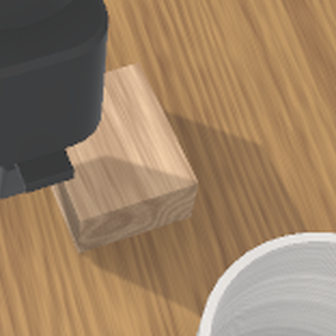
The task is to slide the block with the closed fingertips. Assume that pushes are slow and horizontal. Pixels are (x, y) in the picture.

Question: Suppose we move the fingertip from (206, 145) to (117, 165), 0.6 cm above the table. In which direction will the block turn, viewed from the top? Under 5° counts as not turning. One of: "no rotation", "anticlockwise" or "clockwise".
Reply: no rotation
